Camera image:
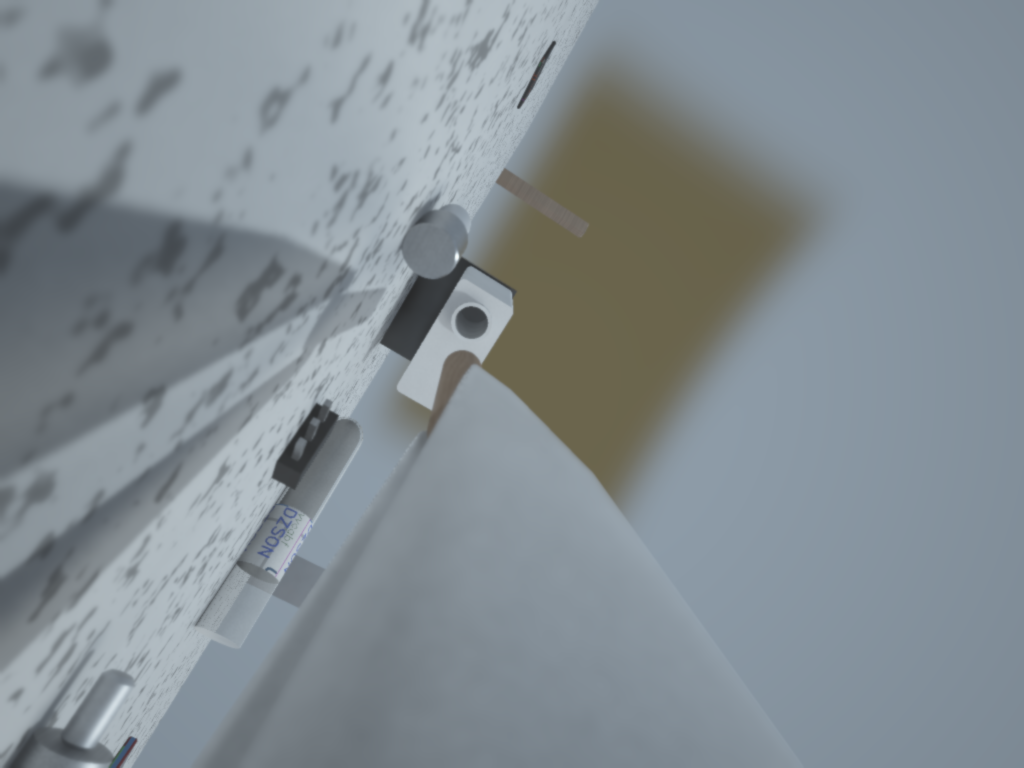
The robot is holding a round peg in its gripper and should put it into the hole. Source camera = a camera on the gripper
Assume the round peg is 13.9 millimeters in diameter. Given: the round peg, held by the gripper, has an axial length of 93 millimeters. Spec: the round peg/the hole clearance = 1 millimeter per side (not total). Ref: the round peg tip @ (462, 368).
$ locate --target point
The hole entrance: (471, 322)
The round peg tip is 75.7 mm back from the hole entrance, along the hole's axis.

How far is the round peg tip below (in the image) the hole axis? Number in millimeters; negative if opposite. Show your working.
Leading end at (462, 368), hole at (471, 322)
Gap along the axis ≈ 75.7 mm
Pushed straight in, it lands at (472, 326)
Its miss has a component of 4.0 px toward the bottom of the picture
Scale that way ≈ 2.07 px/mm
Offset = 4.0 / 2.07 = 1.9 mm
Answer: 1.9
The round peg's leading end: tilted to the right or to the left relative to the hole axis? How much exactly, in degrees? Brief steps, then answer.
Leading end at (462, 368)
10 mm back along its center line: (462, 373)
If it were straight, that would be at (460, 376)
The difference has a component of 2.0 px to the right
At about 2.96 px/mm, that's 2.0 / 2.96 = 0.7 mm
Its tail end leans asin(0.7 / 10) = 4° that way, so its leading end points to the left
Answer: Left, 4°
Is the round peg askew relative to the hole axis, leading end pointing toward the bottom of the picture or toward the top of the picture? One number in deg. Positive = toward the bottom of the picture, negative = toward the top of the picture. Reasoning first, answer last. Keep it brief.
Leading end at (462, 368)
10 mm back along its center line: (462, 373)
If it were straight, that would be at (460, 376)
The difference has a component of 3.3 px toward the top of the picture
At about 2.84 px/mm, that's 3.3 / 2.84 = 1.2 mm
Its tail end leans asin(1.2 / 10) = 7° that way, so its leading end points toward the bottom of the picture
Answer: 7
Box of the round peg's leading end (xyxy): [448, 354, 476, 382]
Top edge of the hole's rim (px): (471, 306)
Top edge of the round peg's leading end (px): (461, 354)
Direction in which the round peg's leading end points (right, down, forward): [-0.10, -0.16, 0.98]
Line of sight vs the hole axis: 11°
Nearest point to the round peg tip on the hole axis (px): (460, 363)
